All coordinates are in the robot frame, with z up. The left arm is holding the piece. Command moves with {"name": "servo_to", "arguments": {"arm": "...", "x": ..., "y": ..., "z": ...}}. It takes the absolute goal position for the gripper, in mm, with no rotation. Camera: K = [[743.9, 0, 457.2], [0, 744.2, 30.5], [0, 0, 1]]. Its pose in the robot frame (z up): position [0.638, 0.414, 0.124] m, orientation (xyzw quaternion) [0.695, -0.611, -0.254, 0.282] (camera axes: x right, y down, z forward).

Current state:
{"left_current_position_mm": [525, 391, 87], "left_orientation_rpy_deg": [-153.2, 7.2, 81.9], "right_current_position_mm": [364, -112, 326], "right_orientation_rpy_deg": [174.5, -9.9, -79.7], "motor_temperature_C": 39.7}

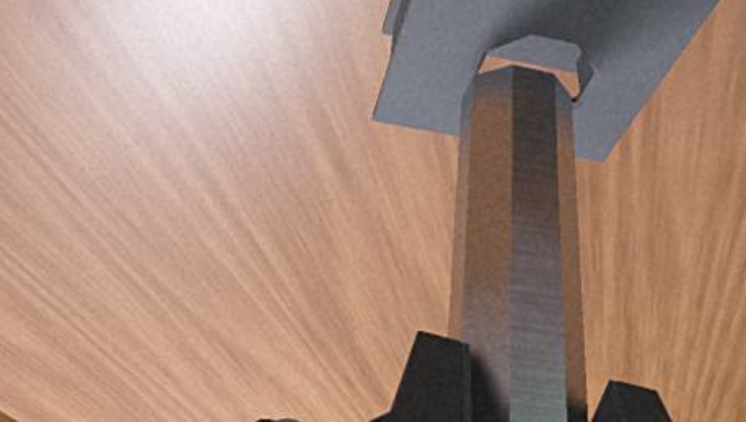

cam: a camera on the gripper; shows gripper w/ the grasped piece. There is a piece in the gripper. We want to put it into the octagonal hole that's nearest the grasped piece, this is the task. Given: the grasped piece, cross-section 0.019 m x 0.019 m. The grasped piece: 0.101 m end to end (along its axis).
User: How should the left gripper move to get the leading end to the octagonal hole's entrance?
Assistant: {"name": "servo_to", "arguments": {"arm": "left", "x": 524, "y": 387, "z": 83}}

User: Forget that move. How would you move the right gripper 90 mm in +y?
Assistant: {"name": "servo_to", "arguments": {"arm": "right", "x": 364, "y": -22, "z": 326}}
